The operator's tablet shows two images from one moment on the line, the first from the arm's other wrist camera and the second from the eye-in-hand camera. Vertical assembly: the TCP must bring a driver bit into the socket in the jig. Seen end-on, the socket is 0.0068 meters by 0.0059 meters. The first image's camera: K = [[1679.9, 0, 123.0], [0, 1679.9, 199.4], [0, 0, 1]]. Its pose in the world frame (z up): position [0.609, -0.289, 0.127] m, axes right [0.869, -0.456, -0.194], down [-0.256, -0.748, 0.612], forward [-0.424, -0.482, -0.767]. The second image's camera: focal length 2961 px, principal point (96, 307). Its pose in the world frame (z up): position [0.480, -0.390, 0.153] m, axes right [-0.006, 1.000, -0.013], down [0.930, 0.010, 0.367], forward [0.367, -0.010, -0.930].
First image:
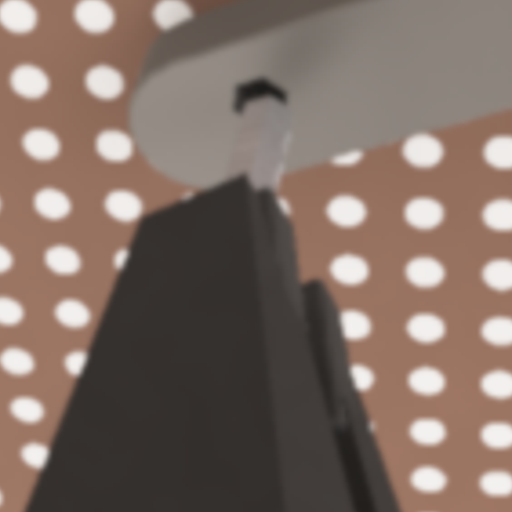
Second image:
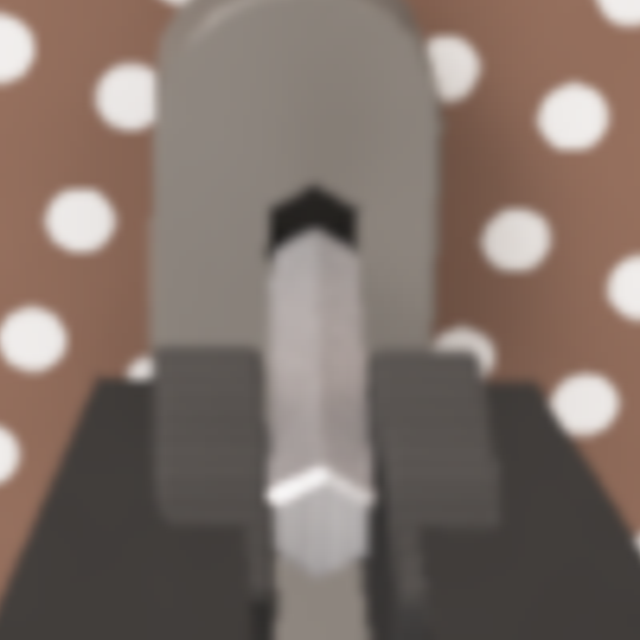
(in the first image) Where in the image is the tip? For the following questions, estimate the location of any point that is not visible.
(268, 114)
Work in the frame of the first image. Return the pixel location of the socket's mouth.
(259, 101)
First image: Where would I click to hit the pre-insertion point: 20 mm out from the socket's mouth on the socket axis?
(234, 213)
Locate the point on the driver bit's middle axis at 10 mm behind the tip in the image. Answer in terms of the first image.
(253, 174)
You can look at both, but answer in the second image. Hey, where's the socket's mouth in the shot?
(313, 233)
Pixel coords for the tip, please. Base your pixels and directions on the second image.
(314, 272)
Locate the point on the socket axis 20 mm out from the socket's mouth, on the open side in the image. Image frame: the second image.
(332, 352)
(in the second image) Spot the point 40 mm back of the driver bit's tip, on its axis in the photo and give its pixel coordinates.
(320, 514)
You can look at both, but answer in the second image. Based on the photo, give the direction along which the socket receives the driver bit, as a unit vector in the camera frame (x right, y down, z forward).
[0.01, -0.37, 0.93]
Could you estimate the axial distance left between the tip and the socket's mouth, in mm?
3.2 mm
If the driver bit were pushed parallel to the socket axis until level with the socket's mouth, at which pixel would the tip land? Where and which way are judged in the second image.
(311, 255)
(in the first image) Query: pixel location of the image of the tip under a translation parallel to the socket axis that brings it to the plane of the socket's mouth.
(272, 98)
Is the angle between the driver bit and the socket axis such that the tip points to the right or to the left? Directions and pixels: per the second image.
Right
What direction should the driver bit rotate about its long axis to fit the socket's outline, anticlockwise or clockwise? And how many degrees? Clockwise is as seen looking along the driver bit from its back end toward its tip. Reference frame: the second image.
0 deg
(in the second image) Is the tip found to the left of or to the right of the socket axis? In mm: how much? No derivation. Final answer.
Left, 0.3 mm
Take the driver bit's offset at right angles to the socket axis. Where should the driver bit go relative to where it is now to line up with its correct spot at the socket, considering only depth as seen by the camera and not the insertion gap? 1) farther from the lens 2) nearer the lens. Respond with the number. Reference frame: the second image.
2
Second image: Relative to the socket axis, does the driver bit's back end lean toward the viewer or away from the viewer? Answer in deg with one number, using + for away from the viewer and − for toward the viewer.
-3
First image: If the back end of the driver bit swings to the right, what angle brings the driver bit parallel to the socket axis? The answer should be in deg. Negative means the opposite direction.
1
